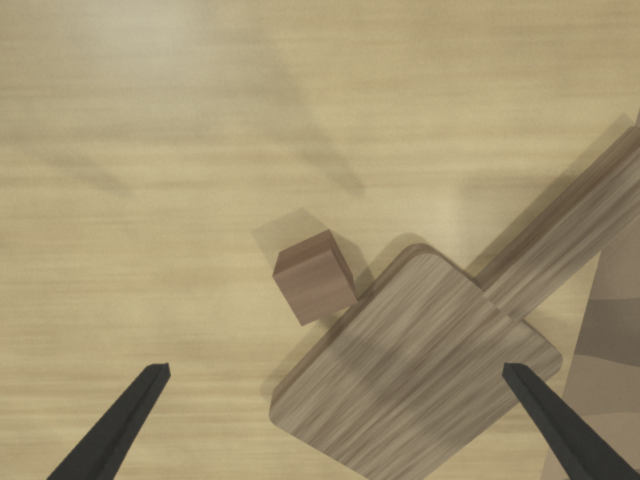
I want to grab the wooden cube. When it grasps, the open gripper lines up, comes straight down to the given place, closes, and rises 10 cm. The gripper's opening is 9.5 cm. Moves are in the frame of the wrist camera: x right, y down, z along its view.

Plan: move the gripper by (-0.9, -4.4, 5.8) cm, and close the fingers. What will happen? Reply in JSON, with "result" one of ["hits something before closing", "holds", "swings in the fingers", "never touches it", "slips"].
{"result": "never touches it"}

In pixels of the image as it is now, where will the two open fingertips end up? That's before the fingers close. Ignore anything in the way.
(204, 225) and (414, 224)
